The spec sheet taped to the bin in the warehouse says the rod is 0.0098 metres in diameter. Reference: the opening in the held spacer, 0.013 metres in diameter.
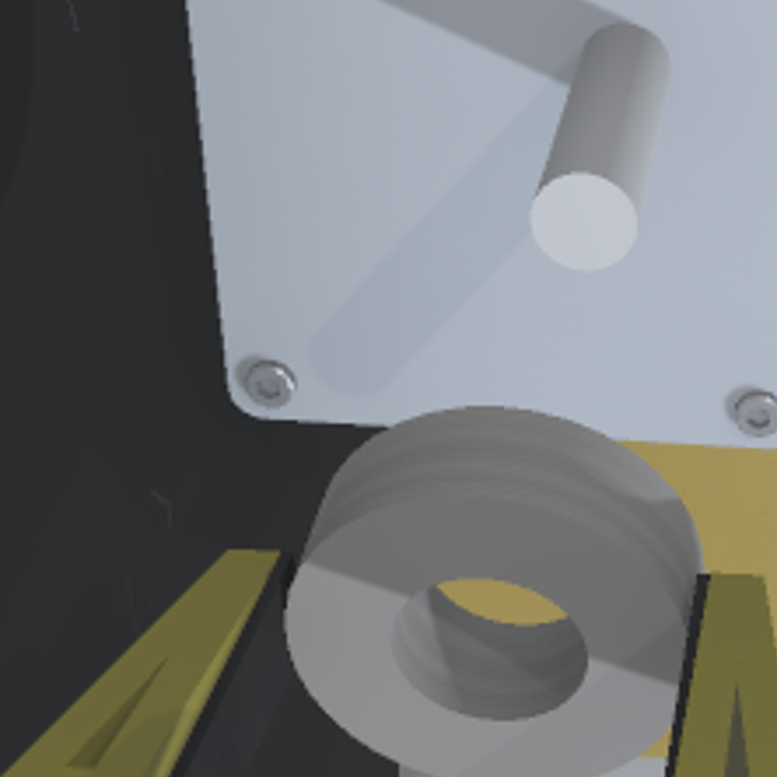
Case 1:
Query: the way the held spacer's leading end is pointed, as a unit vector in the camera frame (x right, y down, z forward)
[0.04, -0.63, 0.78]
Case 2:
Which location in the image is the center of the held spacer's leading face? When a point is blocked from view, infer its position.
(513, 556)
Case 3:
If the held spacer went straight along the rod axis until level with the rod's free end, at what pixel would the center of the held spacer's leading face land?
(597, 223)
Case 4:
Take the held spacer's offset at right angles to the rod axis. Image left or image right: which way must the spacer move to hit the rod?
Image left
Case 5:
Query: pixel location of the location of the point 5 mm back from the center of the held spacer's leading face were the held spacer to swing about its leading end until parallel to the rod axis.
(502, 598)
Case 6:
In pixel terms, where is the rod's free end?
(583, 222)
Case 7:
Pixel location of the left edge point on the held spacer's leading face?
(321, 509)
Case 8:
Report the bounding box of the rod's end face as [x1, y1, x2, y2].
[530, 173, 636, 270]
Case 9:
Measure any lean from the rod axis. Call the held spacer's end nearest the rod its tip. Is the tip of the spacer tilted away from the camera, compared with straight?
No
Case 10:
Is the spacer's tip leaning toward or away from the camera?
It's leaning toward the camera.
